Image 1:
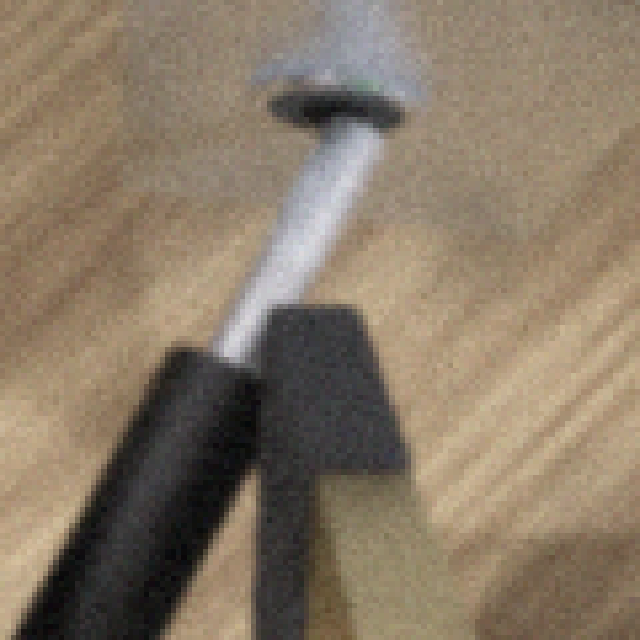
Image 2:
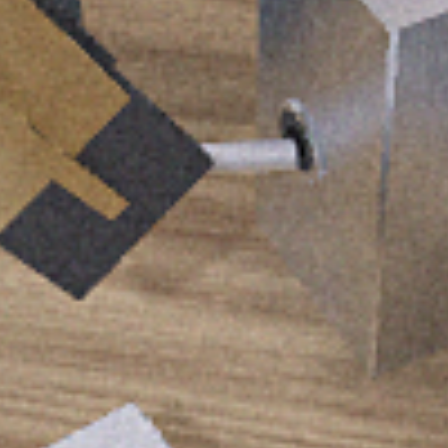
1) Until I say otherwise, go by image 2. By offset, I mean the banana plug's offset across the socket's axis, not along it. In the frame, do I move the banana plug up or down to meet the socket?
up
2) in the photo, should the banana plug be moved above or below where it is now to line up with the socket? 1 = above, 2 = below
1
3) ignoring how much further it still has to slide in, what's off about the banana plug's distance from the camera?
it's too close
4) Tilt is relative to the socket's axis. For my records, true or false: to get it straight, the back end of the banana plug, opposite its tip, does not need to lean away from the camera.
True
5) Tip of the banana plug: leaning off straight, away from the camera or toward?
Toward
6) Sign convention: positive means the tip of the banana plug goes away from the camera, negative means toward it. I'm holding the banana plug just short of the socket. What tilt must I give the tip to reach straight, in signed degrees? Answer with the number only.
11.6
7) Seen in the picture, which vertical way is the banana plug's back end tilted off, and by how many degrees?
Up, 17.9°
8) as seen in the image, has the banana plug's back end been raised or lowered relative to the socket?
it's been raised.
